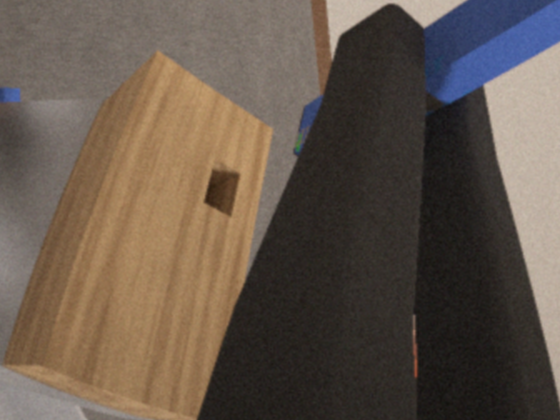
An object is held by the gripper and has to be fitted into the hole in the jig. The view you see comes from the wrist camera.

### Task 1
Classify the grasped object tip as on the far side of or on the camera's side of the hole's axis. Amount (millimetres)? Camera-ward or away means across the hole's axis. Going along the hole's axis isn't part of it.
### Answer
4.2 mm to the camera's side
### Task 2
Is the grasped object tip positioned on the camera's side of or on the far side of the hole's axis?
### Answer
Camera's side
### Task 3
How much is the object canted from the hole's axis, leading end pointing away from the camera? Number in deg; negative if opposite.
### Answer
+8.1
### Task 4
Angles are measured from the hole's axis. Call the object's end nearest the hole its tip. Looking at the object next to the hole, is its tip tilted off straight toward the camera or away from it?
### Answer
Its tip is tilted off away from the camera.
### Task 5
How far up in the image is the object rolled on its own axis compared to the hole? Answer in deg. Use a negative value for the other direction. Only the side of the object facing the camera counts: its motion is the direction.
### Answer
0.0
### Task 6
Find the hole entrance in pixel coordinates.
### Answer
(222, 187)
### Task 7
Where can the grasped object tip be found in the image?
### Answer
(312, 137)
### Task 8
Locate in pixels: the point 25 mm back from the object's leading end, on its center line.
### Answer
(391, 91)
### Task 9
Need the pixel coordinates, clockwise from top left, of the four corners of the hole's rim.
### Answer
(214, 158), (241, 173), (231, 217), (203, 202)
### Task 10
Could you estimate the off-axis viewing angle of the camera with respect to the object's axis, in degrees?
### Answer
42.4
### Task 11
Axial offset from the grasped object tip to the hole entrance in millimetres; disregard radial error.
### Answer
39.3 mm
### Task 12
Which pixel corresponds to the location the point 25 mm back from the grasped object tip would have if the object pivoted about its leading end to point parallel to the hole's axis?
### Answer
(401, 87)
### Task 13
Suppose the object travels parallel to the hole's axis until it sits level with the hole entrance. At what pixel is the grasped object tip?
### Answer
(210, 191)
